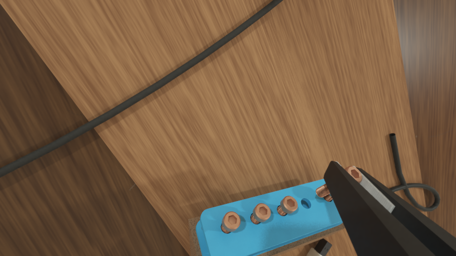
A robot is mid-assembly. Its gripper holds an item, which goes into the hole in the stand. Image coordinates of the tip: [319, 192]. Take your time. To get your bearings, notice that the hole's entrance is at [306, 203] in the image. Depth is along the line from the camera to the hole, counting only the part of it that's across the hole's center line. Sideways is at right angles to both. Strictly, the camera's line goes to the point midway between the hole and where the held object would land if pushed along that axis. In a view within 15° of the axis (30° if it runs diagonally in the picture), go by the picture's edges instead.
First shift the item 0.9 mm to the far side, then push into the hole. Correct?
Not yet. That move goes the wrong way. Tilt the item's back end 6.4° toward the top of the picture, pivoting on its tip. Shift the item 0.9 mm to the near side. Then push it straight in.

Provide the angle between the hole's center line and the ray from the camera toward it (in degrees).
38.2°

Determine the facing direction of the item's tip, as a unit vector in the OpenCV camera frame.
[-0.31, 0.54, 0.78]

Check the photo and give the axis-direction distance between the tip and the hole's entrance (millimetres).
15.9 mm

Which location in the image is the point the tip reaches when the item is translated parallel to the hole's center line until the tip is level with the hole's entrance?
[306, 202]

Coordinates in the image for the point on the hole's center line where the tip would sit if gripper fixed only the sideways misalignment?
[318, 193]
